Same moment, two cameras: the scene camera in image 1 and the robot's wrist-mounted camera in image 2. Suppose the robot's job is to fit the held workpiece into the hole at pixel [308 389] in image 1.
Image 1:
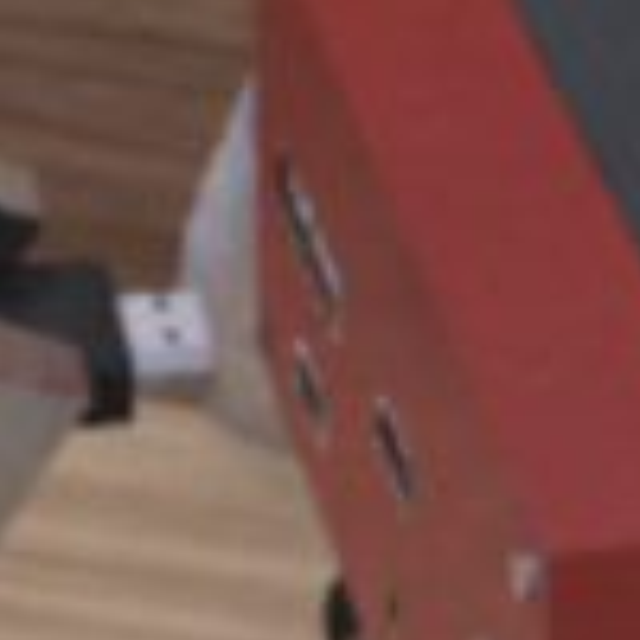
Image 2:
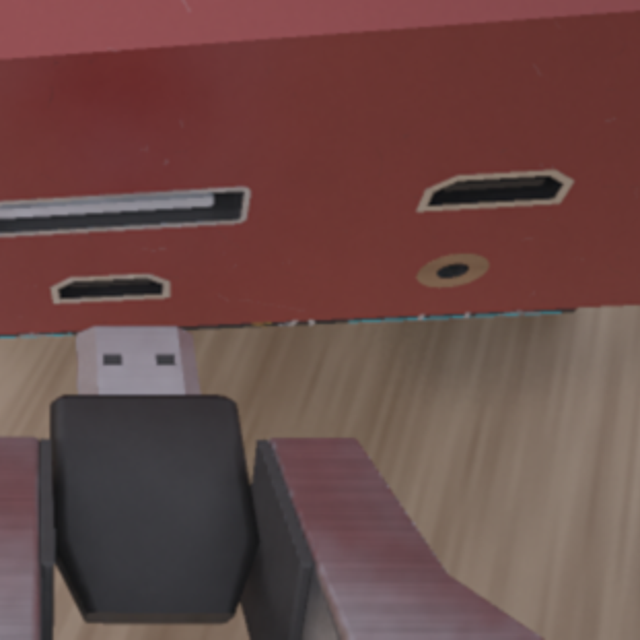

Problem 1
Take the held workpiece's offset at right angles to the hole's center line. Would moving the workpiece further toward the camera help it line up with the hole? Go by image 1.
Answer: No
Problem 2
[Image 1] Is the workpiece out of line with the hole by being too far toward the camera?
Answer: Yes
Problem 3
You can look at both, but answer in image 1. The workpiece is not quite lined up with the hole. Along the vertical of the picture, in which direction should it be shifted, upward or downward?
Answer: Downward
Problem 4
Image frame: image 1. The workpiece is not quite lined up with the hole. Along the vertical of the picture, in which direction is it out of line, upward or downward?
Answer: Upward
